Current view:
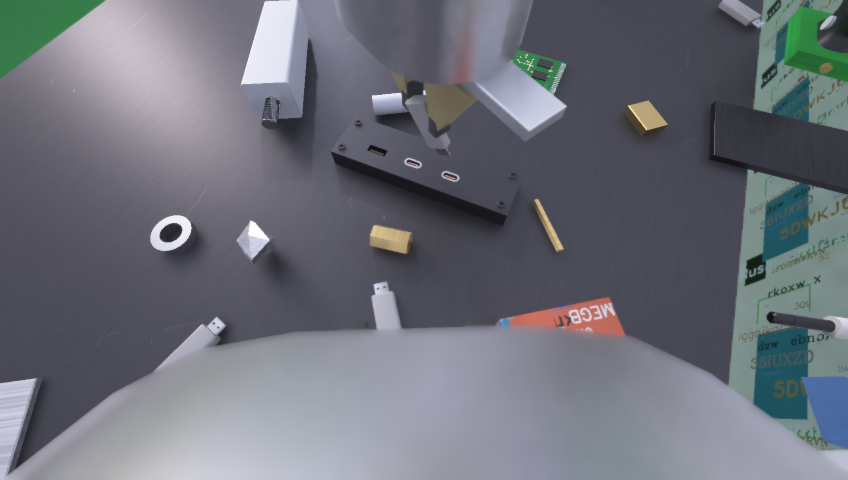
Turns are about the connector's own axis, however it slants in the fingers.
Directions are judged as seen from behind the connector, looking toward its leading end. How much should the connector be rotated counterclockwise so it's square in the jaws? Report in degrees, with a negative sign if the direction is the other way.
-26

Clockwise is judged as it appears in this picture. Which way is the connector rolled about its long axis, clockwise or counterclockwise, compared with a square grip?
Counterclockwise
